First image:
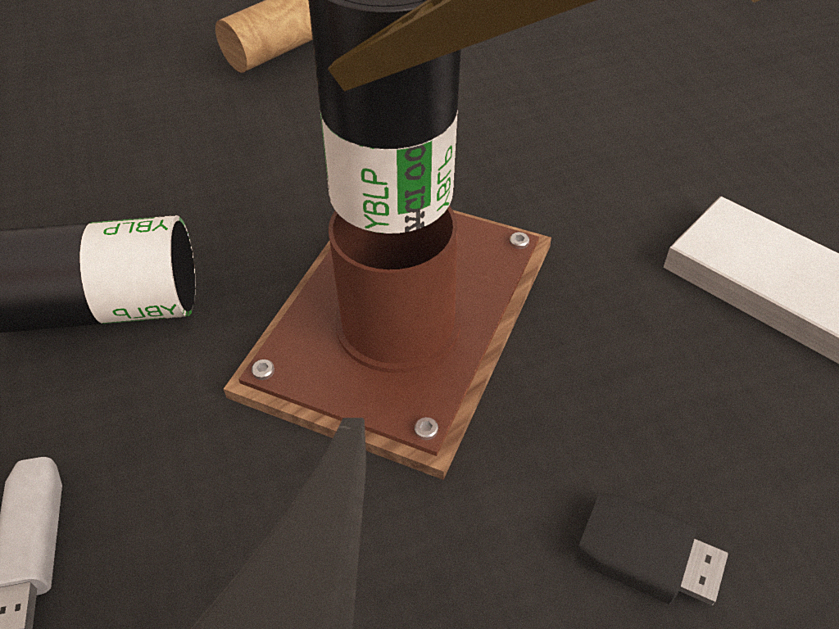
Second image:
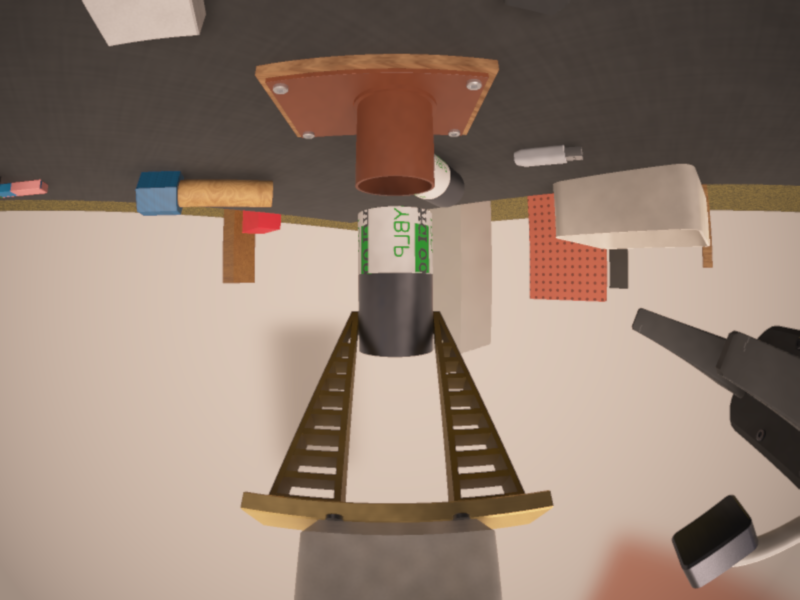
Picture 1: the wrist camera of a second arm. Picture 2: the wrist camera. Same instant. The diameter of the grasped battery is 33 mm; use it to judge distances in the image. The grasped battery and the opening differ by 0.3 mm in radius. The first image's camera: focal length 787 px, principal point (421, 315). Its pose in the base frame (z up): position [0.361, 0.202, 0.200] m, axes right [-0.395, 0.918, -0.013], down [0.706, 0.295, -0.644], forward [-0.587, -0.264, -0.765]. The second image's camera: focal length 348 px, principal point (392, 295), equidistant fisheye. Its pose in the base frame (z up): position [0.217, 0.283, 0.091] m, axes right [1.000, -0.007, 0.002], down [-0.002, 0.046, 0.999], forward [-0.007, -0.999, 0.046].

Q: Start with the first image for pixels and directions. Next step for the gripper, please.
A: It's lined up and straight, so slide it straight in.
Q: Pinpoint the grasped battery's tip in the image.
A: (391, 190)
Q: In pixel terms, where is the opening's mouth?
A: (392, 226)
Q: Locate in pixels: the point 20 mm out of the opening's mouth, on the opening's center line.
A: (389, 169)
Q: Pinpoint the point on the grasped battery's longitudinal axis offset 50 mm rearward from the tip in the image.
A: (386, 17)
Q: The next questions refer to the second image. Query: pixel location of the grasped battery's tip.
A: (395, 214)
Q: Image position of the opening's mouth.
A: (395, 186)
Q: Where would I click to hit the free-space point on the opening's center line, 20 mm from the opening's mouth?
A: (395, 229)
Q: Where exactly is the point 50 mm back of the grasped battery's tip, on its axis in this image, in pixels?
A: (395, 326)
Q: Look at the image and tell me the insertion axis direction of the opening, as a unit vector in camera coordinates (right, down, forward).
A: [0.00, -1.00, -0.05]
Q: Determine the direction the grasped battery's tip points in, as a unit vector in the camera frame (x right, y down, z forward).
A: [-0.01, -1.00, -0.02]
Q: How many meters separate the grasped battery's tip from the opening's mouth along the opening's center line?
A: 0.0129 m
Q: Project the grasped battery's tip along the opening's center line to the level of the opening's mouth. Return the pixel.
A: (394, 186)
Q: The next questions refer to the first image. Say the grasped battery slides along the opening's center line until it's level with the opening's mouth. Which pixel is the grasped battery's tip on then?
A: (393, 225)
